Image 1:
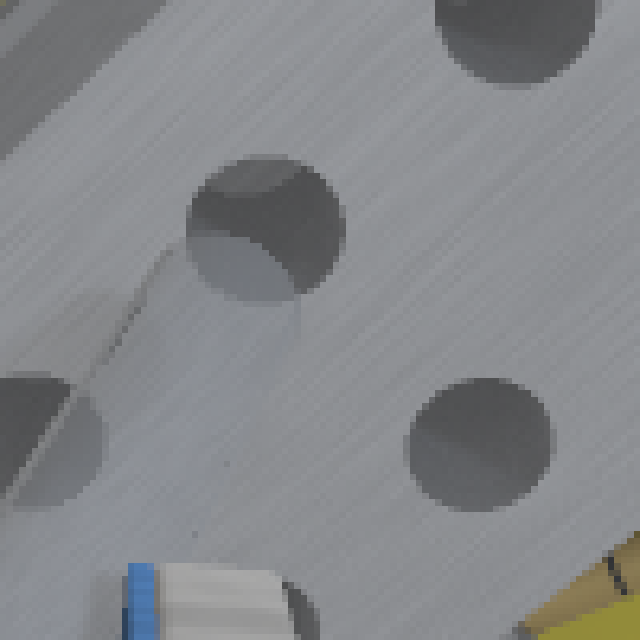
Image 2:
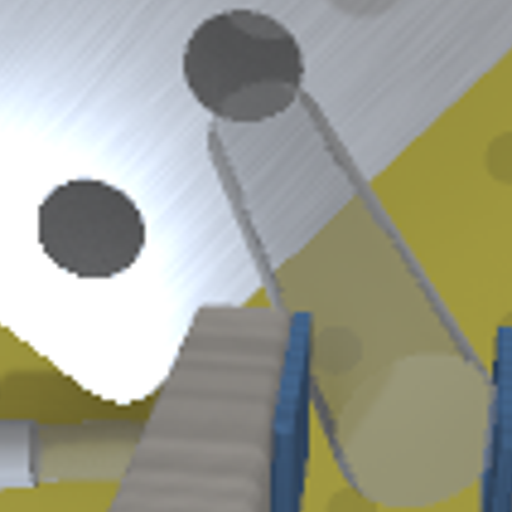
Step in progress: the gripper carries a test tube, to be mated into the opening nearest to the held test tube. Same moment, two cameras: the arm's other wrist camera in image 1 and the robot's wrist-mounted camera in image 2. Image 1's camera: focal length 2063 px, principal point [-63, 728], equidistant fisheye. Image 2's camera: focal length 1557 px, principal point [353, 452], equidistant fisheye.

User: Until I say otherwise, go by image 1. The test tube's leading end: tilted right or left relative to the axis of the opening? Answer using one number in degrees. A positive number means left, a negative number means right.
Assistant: -17.1
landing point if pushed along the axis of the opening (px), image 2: [282, 73]
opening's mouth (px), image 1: [265, 231]
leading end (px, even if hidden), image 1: [225, 300]
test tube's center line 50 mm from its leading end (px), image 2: [385, 365]
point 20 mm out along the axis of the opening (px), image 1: [286, 327]
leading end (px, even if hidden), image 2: [265, 134]
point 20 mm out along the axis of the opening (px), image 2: [218, 140]
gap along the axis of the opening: 16.8 mm
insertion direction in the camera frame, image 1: [0.06, -0.57, 0.82]
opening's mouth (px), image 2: [243, 67]
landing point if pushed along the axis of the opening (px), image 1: [213, 221]
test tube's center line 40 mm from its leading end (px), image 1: [70, 581]
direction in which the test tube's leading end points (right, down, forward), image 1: [0.35, -0.59, 0.73]
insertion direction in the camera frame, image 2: [0.06, -0.58, 0.81]

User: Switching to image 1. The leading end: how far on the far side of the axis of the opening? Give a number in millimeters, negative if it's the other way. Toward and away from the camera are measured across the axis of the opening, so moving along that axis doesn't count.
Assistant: -1.7

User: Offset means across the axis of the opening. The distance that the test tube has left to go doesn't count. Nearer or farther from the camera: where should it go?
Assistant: farther
